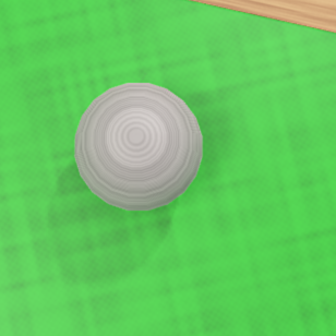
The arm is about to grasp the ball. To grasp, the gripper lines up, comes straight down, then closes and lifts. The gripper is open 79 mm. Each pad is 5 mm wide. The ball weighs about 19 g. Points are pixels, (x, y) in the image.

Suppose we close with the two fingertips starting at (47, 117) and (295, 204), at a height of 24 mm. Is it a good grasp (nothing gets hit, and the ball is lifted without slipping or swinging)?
Yes
